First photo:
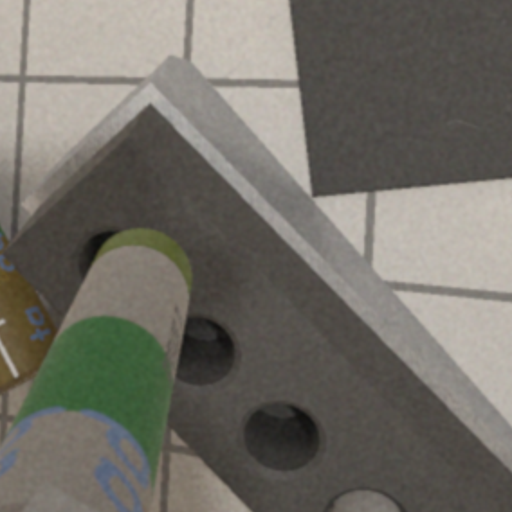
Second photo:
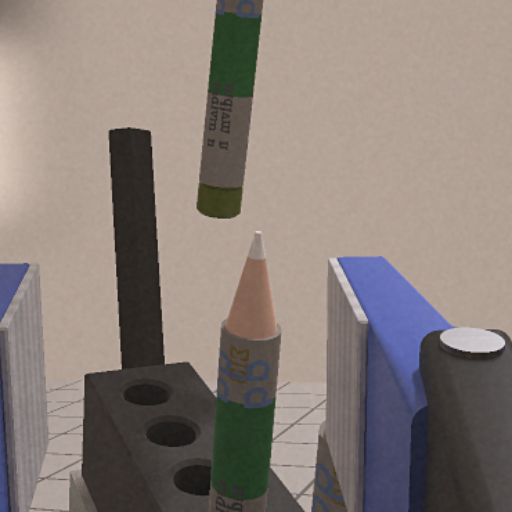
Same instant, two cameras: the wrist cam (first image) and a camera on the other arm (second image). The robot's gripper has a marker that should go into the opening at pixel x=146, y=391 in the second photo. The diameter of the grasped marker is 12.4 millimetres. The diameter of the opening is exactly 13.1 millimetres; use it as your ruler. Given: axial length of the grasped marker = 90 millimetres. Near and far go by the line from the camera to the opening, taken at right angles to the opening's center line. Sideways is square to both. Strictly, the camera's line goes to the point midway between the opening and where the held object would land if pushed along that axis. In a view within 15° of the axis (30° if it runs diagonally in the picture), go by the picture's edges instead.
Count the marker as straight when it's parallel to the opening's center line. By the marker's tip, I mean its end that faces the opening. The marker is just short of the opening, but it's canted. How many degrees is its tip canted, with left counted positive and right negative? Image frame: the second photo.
+2°

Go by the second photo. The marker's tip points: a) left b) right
a

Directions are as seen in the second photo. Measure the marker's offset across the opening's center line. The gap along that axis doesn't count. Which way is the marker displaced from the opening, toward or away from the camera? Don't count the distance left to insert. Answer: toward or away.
away

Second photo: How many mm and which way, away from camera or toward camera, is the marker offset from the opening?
11.1 mm away from the camera.

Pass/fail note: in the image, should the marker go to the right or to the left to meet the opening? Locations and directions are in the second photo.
To the left

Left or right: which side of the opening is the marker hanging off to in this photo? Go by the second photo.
right

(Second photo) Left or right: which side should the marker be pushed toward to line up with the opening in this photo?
left
